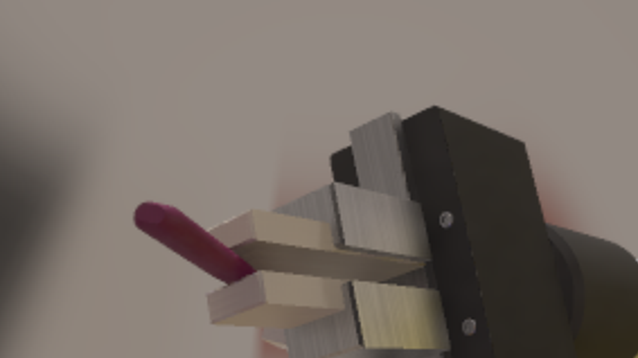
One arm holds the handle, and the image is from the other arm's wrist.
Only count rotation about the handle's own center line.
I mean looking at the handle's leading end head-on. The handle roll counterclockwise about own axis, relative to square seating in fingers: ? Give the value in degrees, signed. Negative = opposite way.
-25

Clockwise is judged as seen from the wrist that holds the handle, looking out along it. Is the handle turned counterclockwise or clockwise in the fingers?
Counterclockwise

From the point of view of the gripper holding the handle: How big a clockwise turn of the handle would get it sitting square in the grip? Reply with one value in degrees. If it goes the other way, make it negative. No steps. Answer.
25

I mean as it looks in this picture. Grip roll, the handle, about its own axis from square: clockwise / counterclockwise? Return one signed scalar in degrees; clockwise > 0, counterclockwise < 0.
25
